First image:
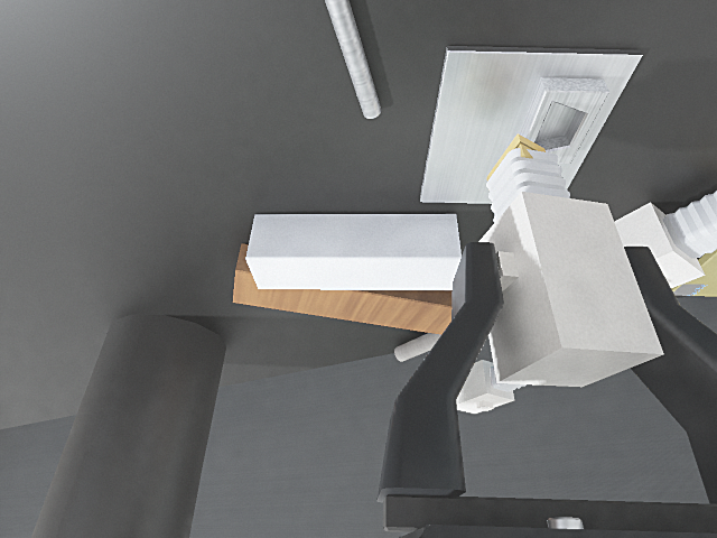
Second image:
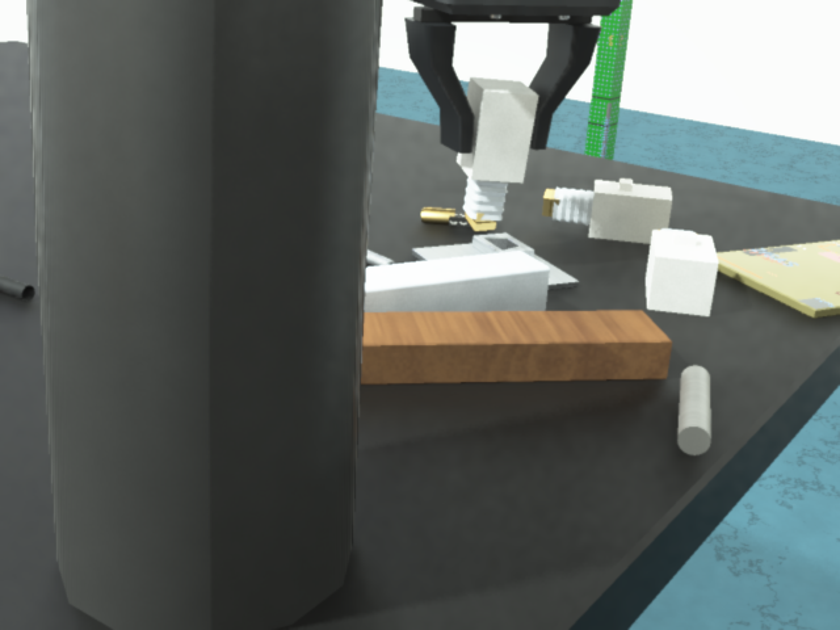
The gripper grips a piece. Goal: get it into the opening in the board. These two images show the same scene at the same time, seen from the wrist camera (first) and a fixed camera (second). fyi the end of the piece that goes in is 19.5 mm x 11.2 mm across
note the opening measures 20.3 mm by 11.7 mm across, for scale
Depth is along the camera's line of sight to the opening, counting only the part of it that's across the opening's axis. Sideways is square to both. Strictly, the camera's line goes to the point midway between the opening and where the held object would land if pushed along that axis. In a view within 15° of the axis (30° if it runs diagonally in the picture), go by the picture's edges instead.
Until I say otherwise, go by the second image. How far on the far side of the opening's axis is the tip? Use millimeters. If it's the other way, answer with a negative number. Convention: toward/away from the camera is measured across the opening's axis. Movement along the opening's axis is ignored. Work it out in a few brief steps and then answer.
The second image: tip at [480, 224], opening at [503, 242]
The first image: tip at [517, 158], opening at [559, 130]
Let g be the gap along the axis, d the offset away from the second image's camera, and s the offset to the right in the second image
s ≈ -11.8 mm
In the second image it looks 7.7 mm out along the axis: 0.95 g + 0.3 d = 7.7
In the first image it looks -13.5 mm across the axis (right is positive): 0.9 d + 0.44 s = -13.5
Solving: g = 11.0 mm, d = -9.2 mm
Final answer: -9.2
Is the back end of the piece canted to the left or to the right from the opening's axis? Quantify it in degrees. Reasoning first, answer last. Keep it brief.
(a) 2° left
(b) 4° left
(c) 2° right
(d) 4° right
Tip at [480, 224]
50 mm back along its center line: [497, 123]
If it were straight, that would be at [489, 121]
The difference has a component of 8.4 px to the right
At about 2.16 px/mm, that's 8.4 / 2.16 = 3.9 mm
Its back end leans asin(3.9 / 50) = 4° that way, so its tip points to the left
Final answer: d
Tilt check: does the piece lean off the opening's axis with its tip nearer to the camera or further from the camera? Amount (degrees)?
3° further
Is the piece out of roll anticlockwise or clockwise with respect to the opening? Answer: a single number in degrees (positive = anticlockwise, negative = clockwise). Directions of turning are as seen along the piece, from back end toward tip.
-13
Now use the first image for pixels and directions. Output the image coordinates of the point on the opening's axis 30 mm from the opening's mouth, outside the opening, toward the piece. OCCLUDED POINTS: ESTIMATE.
[583, 199]
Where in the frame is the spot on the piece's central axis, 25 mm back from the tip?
[534, 223]
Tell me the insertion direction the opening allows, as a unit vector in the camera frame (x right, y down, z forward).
[0.03, -0.83, 0.56]
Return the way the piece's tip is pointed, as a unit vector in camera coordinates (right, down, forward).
[-0.02, -0.87, 0.50]
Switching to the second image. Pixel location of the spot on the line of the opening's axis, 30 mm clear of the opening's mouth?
[508, 183]
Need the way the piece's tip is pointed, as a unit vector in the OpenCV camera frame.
[-0.13, 0.90, 0.41]
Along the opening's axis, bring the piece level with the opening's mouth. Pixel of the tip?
[478, 246]
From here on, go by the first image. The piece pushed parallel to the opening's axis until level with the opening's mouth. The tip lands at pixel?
[511, 135]
